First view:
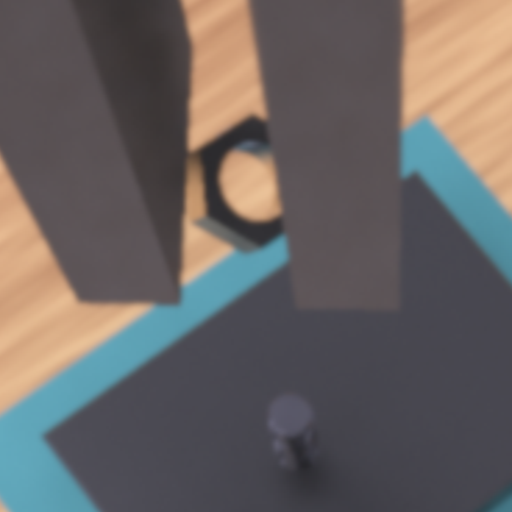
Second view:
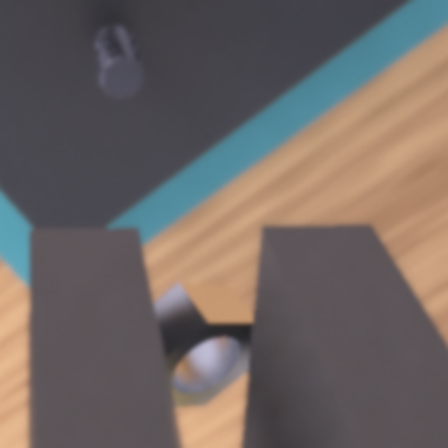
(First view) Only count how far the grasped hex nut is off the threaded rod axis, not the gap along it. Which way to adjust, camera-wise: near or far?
Far.
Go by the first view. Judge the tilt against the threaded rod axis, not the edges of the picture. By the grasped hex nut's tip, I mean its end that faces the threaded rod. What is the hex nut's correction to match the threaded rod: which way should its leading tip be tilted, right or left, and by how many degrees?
Right, 19 degrees
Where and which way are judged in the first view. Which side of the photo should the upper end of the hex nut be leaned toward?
The left.
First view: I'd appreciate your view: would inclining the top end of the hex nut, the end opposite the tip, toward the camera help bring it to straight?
No
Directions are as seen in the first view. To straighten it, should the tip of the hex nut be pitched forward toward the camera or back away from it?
The tip should be pitched forward toward the camera.
